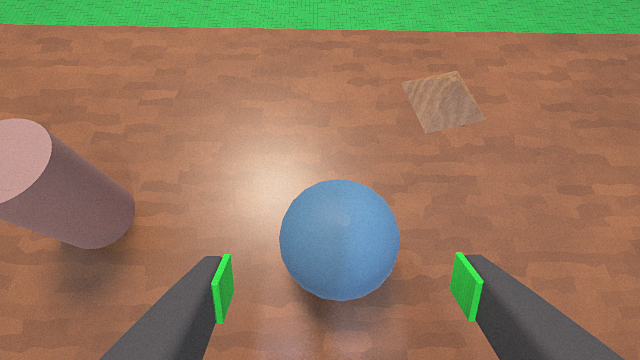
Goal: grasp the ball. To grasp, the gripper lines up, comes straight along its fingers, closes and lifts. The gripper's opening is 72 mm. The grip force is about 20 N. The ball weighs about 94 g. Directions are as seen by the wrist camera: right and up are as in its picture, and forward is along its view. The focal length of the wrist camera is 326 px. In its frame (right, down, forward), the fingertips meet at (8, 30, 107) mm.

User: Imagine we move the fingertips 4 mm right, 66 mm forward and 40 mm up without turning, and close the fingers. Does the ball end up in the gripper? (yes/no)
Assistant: no
